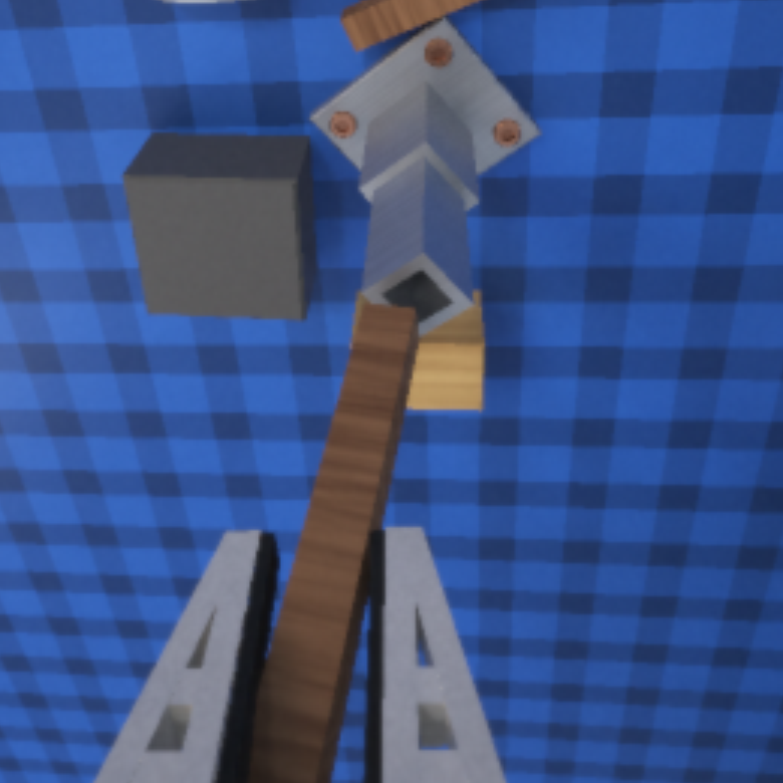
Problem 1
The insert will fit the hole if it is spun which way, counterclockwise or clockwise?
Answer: counterclockwise

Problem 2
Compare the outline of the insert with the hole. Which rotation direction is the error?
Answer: Clockwise

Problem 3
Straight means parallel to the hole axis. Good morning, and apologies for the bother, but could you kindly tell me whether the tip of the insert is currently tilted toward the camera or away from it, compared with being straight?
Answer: Toward

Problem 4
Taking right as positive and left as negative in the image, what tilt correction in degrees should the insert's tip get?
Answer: -8.8°

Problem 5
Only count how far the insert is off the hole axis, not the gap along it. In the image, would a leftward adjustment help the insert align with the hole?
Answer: No

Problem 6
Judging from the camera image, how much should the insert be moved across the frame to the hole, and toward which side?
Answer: 4 mm toward the right
